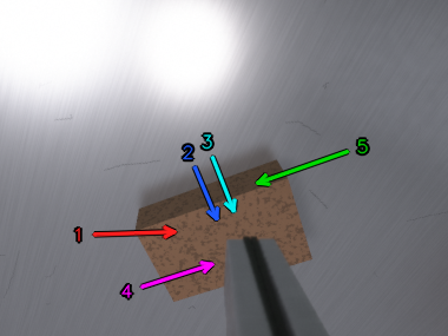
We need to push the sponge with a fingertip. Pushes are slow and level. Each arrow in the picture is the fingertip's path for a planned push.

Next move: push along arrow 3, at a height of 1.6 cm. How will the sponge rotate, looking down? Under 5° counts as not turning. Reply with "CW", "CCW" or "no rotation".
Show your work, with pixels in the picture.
The push goes from (212, 157) to (233, 210).
In the picture, it goes mostly down.
The center of mass is at (223, 233).
The push's line passes right of the center of mass.
Pushing down, right of the center of mass, turns it clockwise.
Answer: CW
